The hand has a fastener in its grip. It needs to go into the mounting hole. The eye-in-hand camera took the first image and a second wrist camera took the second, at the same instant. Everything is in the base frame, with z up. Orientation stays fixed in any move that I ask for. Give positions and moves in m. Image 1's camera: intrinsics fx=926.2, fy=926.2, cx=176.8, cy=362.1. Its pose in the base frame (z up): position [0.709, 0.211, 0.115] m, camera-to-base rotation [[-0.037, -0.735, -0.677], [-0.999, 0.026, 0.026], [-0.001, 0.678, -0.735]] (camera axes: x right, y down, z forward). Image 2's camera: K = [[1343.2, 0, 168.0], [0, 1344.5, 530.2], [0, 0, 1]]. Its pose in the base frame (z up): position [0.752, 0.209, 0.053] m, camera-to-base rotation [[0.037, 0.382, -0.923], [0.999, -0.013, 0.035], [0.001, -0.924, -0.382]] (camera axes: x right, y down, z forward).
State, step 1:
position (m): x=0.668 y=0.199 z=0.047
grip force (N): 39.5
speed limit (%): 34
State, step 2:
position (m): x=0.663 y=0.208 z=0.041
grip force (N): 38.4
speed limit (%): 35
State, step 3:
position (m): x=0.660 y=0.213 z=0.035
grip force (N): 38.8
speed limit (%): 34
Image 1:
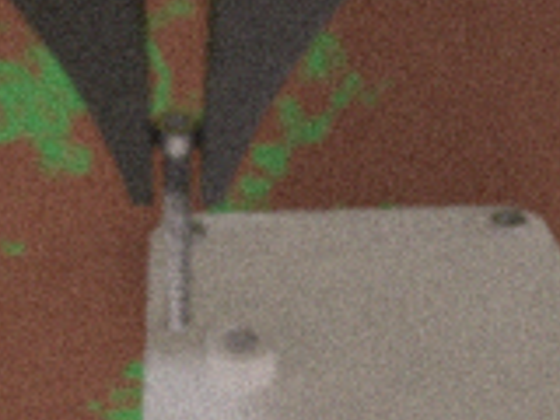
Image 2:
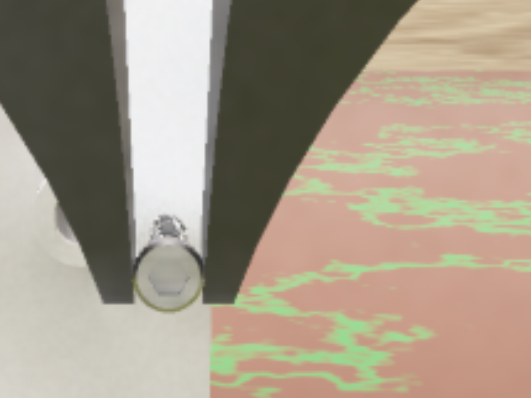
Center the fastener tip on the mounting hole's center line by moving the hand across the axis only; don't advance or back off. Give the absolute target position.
x=0.660 y=0.206 z=0.036
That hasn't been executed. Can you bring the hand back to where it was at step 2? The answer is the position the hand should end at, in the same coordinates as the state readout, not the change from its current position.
x=0.663 y=0.208 z=0.041
